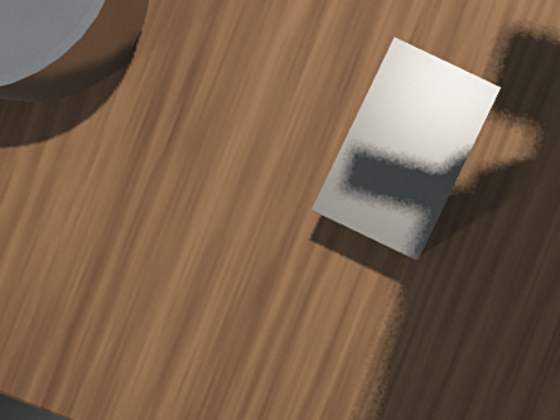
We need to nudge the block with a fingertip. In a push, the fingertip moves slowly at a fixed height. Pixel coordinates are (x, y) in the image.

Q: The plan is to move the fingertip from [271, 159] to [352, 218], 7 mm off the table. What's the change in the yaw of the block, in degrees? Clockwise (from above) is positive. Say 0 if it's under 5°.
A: -28
